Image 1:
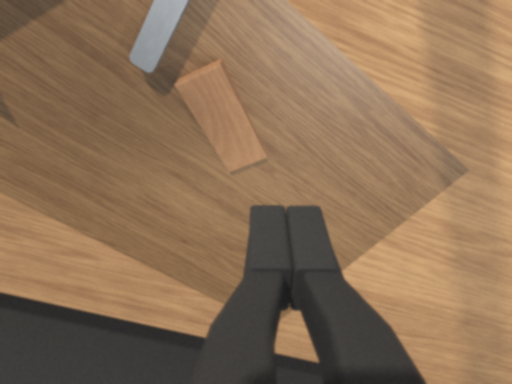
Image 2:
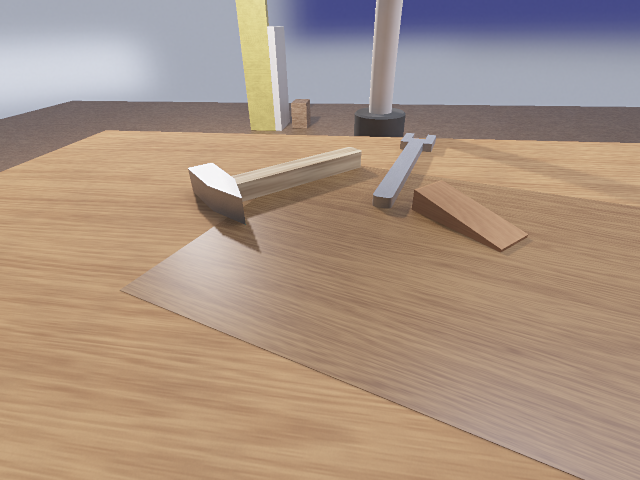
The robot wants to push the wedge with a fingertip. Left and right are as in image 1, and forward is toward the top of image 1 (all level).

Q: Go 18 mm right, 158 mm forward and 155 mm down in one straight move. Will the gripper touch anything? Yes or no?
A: No
